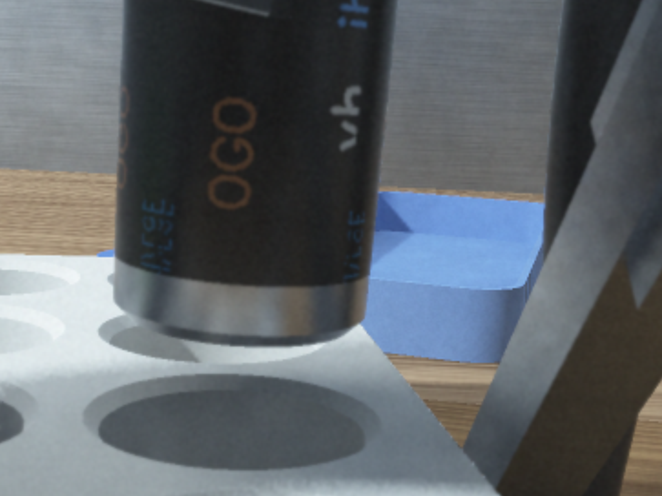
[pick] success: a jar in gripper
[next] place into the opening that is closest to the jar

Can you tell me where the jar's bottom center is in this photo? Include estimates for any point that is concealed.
(238, 317)
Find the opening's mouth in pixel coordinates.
(233, 415)
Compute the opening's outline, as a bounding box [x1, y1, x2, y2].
[98, 377, 366, 463]
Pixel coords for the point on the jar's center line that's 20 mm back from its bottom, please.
(249, 170)
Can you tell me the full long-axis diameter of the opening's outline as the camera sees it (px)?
268
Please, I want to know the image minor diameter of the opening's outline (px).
86
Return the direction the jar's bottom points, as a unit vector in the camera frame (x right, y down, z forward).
[-0.07, 0.96, 0.27]
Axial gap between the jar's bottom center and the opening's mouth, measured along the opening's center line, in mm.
12 mm
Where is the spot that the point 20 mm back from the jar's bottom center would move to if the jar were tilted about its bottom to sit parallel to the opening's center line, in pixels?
(244, 169)
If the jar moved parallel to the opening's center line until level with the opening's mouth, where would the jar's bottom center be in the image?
(235, 399)
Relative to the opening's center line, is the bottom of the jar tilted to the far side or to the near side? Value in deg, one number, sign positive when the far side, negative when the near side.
0
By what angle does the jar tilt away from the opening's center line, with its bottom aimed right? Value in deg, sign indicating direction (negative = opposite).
-2
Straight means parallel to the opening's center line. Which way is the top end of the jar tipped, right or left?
It's tipped right.
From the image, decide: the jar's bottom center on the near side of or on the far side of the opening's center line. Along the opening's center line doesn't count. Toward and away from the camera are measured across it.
Far side
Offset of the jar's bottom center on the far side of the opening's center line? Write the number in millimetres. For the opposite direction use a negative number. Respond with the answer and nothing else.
+7
